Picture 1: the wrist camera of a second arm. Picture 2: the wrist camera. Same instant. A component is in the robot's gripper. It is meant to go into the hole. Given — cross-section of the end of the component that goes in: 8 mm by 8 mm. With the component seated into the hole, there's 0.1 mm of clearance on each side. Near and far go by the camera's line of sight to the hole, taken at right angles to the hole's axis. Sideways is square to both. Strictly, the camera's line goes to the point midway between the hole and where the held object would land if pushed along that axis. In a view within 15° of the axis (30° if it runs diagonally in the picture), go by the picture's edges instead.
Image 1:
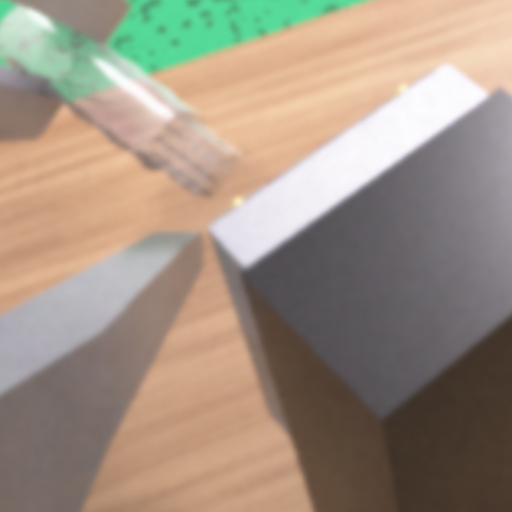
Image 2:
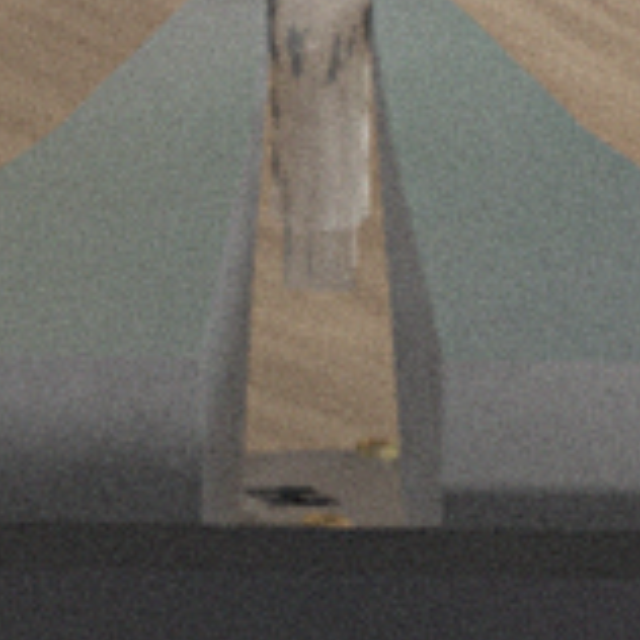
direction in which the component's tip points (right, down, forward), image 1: [0.80, 0.57, -0.19]
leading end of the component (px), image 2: [320, 275]
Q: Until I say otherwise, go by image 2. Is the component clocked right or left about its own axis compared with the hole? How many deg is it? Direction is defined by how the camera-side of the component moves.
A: left, 32°
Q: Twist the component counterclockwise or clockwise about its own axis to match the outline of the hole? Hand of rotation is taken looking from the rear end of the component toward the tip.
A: counterclockwise
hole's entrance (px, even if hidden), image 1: [290, 272]
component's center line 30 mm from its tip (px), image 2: [319, 29]
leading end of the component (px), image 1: [221, 176]
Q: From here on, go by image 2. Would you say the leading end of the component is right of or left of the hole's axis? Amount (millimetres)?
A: right, 2 mm
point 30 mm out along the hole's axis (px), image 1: [170, 153]
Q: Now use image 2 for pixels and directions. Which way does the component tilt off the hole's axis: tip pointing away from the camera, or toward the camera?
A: away
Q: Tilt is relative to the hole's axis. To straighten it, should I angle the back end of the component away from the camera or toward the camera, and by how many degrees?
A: Away from the camera, 21 degrees
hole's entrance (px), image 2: [290, 496]
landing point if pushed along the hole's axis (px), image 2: [308, 487]
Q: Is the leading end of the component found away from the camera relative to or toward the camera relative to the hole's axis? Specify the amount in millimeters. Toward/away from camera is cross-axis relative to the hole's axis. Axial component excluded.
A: away, 5 mm
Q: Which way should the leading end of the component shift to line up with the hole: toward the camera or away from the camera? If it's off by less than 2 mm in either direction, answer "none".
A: toward
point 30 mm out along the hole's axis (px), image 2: [307, 223]
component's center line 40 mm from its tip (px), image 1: [27, 31]
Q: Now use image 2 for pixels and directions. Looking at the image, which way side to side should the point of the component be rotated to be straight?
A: Left
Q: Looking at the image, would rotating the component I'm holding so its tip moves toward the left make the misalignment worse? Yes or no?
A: No
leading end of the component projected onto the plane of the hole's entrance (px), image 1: [318, 270]
